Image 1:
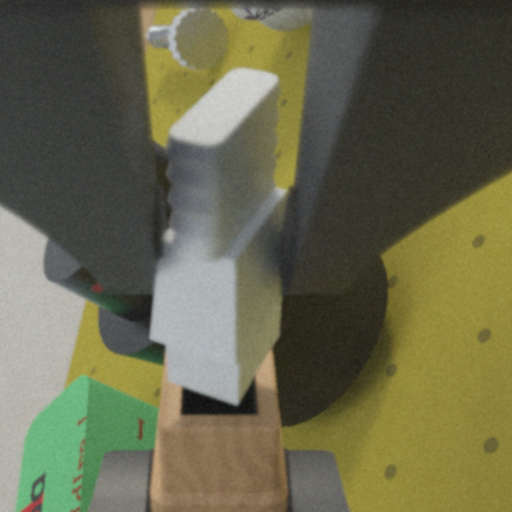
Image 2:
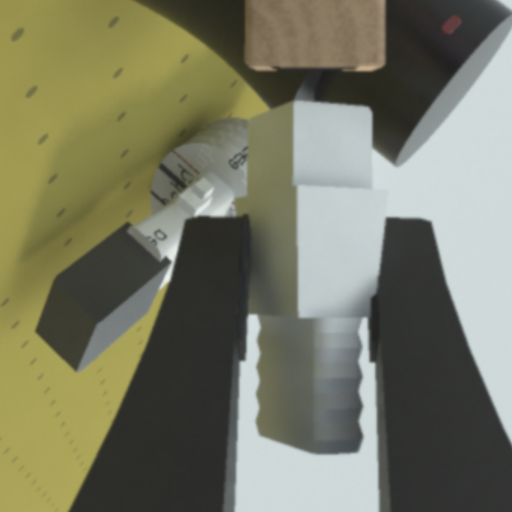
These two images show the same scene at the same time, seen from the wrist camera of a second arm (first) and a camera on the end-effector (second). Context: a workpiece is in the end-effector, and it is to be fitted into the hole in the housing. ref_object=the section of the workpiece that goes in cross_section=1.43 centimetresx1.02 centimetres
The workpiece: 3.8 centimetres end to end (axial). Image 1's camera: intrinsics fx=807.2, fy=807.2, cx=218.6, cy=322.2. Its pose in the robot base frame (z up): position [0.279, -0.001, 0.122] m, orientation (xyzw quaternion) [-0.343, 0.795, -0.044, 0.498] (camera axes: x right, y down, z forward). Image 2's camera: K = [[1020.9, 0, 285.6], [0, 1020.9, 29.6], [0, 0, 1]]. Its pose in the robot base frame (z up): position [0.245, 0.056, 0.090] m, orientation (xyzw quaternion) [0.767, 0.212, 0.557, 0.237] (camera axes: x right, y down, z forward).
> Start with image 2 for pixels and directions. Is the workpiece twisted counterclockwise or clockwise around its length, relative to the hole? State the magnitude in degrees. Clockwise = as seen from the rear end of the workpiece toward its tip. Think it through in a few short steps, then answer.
Across its tip, its midline runs from (271, 109) to (342, 115)
Matched to the hole, that would run from (268, 112) to (346, 112)
So it's rolled about 25° clockwise
So: 25° clockwise
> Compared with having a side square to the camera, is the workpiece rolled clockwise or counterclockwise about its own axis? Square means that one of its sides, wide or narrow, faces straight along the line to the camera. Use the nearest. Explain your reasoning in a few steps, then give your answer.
Across its tip, its midline runs from (271, 109) to (342, 115)
Square to the camera, that would run from (268, 112) to (346, 112)
So it's rolled about 25° clockwise
So: Clockwise
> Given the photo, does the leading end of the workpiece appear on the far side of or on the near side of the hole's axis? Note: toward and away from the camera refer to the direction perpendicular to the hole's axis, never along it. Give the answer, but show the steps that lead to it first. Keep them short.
Image 2: tip at (307, 112), hole at (314, 68)
Image 1: tip at (225, 360), hole at (219, 383)
Let g be the gap along the axis, d the offset away from image 2's camera, and s the offset to the right in image 2
s ≈ -0.8 mm
In image 2 it looks 5.4 mm out along the axis: 1.0 g + 0.03 d = 5.4
In image 1 it looks 3.2 mm out along the axis: 0.81 g + 0.58 d = 3.2
Solving: g = 5.5 mm, d = -2.1 mm
So: Near side
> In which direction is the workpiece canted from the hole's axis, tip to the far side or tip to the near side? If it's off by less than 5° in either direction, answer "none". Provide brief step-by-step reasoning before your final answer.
If it were straight, the workpiece would be seen about 91° from end-on
It's seen about 80° from end-on
Its rear end leans 91 - 80 = 11° to the near side, so its tip points to the far side
So: Far side
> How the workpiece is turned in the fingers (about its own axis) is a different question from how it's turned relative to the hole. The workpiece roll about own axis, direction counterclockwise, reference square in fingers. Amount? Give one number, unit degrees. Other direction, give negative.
-25
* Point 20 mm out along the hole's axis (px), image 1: (219, 259)
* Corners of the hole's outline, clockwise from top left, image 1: (183, 355), (254, 355), (258, 415), (179, 415)
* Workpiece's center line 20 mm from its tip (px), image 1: (225, 243)
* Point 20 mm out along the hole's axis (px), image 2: (313, 228)
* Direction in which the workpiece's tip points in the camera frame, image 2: [0.01, -0.97, 0.25]
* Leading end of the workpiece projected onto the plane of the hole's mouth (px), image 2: (307, 67)
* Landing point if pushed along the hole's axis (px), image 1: (224, 393)
